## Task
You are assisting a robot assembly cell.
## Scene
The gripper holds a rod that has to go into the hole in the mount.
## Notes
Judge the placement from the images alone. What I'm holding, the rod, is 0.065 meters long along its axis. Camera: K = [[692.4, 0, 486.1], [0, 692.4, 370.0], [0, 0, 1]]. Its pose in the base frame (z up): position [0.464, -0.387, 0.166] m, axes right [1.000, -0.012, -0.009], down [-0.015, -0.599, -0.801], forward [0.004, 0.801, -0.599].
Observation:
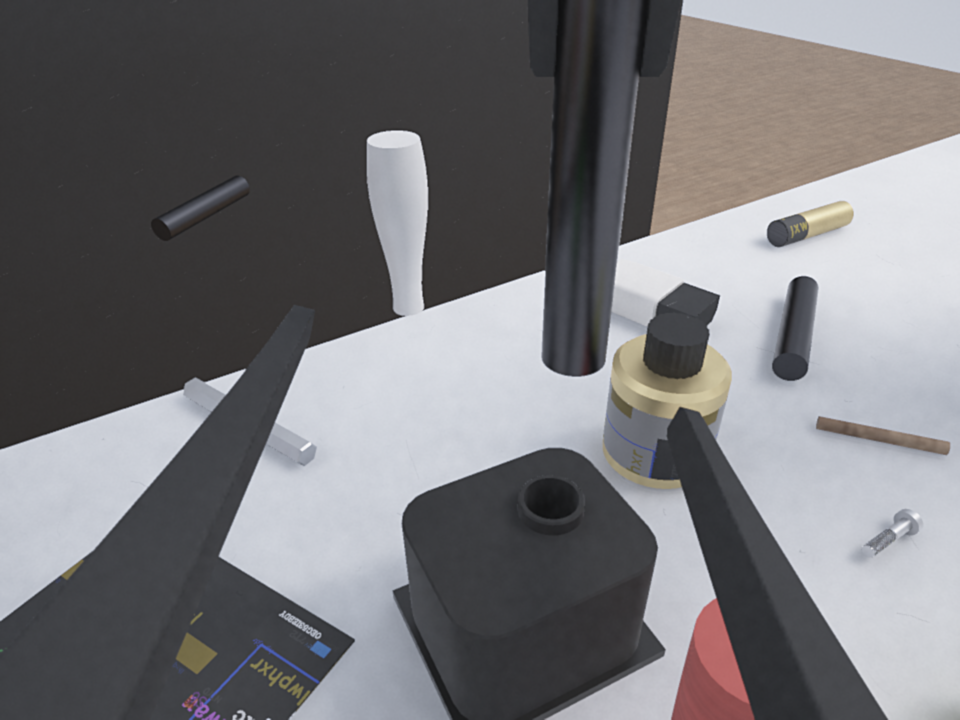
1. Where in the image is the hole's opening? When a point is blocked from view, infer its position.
(551, 498)
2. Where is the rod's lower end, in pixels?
(573, 357)
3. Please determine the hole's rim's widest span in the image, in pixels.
56 px
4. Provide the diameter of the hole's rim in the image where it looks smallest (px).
41 px
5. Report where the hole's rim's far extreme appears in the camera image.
(553, 478)
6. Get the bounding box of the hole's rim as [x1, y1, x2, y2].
[523, 478, 579, 519]
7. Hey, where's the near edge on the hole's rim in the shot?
(549, 519)
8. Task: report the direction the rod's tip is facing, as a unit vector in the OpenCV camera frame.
[0.01, 0.80, 0.60]
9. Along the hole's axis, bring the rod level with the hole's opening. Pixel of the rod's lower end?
(561, 500)
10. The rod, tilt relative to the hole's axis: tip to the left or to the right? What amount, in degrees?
0°
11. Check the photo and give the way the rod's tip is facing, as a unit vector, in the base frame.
[0.00, 0.00, -1.00]
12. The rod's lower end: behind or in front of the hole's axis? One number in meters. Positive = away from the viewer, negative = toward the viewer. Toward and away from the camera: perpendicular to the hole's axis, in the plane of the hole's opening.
0.000
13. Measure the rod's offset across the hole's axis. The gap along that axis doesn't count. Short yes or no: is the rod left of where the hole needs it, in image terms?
No
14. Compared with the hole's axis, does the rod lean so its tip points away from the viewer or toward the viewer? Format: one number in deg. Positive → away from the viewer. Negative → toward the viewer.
0
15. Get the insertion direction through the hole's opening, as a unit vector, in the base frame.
[0.00, 0.00, -1.00]
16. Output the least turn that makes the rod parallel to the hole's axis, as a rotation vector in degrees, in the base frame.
[0, 0, 0]
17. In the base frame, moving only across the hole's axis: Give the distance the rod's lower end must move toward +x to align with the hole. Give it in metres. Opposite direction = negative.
-0.002
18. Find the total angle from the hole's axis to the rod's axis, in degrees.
0°
